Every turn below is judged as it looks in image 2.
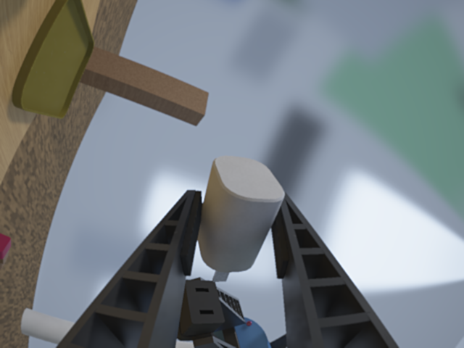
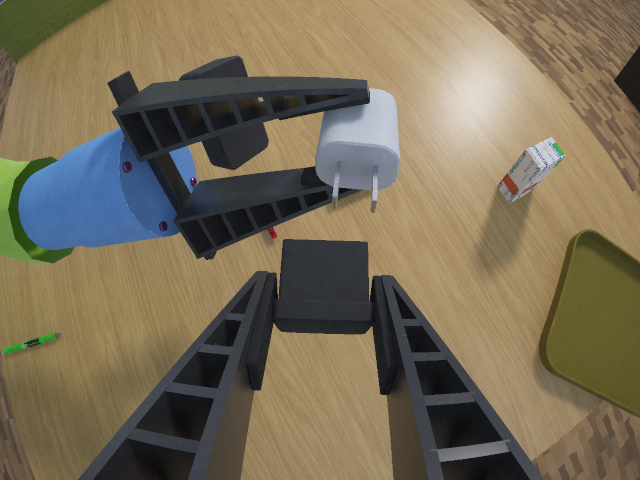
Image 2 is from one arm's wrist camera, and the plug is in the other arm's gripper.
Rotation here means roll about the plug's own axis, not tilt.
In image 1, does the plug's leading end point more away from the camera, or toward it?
Away
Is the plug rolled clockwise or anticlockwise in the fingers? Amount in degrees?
Clockwise, 16 degrees
